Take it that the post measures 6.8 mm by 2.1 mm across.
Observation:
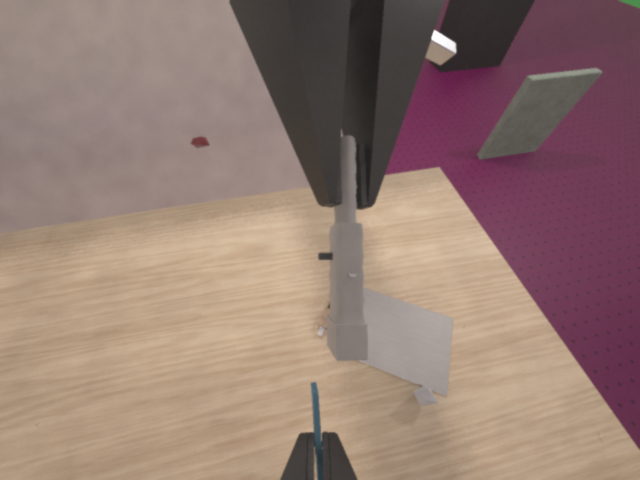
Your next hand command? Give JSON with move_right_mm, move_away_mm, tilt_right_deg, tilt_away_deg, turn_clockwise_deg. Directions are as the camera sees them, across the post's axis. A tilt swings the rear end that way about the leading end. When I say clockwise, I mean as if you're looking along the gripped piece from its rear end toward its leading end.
{"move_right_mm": -11.5, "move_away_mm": 8.1, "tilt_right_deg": -4, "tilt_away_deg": -5, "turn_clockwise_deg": 2}
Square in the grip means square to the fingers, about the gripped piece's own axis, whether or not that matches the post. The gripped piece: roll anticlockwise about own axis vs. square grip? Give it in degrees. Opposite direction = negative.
-20
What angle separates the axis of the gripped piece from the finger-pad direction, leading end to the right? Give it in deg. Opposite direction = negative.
-2
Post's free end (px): (314, 387)
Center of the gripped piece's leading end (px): (346, 352)
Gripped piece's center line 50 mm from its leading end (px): (345, 200)
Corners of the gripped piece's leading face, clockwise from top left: (326, 345), (354, 344), (368, 360), (336, 361)
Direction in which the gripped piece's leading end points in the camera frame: [0.00, 1.00, -0.09]
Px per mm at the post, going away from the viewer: 1.6
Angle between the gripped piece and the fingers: 2°
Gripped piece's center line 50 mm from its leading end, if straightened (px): (335, 198)
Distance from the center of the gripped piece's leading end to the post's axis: 14.1 mm
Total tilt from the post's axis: 6°
